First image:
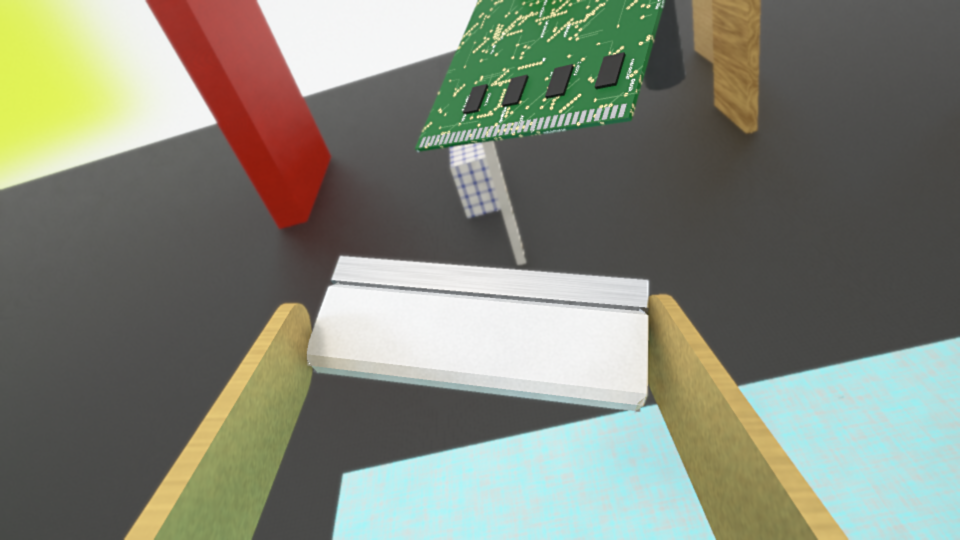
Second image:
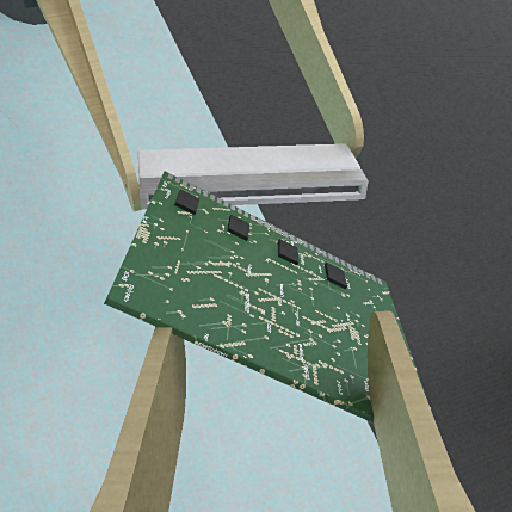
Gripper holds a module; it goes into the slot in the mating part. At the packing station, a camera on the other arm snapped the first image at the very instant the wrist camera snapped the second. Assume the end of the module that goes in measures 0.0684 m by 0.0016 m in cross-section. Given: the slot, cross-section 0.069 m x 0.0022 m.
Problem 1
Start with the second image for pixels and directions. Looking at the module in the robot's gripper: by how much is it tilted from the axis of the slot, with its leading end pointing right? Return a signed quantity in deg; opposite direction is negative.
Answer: 6
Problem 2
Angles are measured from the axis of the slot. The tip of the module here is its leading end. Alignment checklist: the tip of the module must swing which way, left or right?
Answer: left
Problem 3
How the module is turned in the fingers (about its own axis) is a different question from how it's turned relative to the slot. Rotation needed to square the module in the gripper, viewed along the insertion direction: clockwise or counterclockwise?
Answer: Counterclockwise
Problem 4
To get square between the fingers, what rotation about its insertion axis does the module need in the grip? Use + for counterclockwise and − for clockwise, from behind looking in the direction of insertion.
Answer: 30°
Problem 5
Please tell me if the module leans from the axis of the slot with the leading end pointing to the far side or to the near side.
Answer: Far side
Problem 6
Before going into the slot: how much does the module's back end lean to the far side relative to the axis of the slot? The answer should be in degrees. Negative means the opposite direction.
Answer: -13
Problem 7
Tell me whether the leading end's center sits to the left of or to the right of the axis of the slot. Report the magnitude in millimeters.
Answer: Right, 3 mm
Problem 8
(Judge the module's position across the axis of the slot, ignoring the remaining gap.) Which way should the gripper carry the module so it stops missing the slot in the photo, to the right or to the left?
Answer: It should carry it to the left.
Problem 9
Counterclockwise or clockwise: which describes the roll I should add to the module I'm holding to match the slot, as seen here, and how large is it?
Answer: Counterclockwise, 27°.
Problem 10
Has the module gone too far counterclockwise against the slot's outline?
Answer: No
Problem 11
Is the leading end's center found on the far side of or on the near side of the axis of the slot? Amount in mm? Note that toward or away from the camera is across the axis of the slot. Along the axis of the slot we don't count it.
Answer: Near side, 10 mm
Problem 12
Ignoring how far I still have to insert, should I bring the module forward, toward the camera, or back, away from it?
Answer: I should bring it back.
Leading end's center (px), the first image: (506, 137)
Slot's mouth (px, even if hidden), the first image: (487, 275)
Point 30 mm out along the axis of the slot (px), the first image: (505, 182)
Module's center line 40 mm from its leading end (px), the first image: (548, 21)
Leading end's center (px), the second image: (278, 230)
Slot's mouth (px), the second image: (256, 194)
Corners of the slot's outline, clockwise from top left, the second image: (150, 196), (357, 187), (356, 192), (151, 202)
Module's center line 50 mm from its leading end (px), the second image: (282, 324)
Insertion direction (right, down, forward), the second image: [-0.18, -0.61, 0.77]
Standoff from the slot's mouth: 37 mm
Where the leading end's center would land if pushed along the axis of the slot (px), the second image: (257, 166)
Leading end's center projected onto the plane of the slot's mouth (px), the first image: (483, 252)
